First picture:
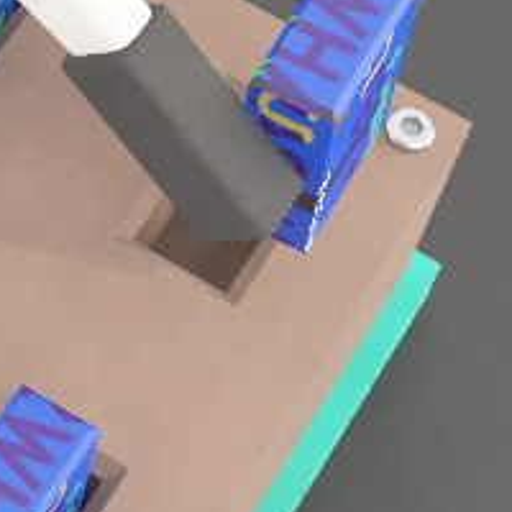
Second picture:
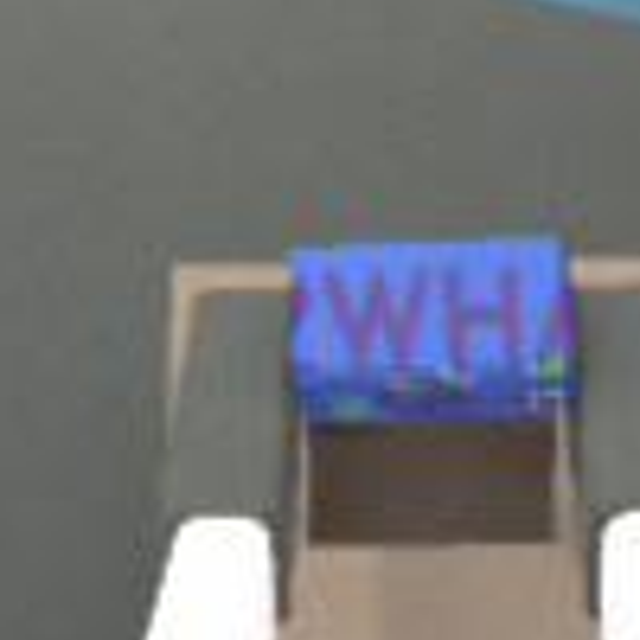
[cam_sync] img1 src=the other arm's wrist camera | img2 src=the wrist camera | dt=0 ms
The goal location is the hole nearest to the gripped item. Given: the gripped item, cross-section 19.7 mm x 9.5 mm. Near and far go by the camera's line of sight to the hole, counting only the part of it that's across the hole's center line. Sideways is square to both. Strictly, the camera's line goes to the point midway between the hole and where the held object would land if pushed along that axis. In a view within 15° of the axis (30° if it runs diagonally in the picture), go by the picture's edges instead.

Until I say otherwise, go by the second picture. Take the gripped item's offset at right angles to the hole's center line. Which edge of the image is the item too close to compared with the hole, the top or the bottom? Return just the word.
top

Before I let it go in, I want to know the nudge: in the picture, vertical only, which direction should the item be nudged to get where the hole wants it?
Down

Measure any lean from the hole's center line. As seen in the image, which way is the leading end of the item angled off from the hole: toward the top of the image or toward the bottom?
top

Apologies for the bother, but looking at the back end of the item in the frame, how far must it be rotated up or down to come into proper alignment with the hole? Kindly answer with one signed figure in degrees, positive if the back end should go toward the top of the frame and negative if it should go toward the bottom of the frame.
+4°

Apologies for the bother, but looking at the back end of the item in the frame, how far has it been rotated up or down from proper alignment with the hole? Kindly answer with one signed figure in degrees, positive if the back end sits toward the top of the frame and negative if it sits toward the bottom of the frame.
-4°

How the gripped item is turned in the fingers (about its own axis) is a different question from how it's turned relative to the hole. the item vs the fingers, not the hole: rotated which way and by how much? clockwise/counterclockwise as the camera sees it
counterclockwise, 2°

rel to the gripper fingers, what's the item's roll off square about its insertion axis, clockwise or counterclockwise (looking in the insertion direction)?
counterclockwise

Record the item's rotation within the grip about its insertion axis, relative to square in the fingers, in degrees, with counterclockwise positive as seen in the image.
+2°

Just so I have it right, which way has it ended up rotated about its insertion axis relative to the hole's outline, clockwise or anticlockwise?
Anticlockwise
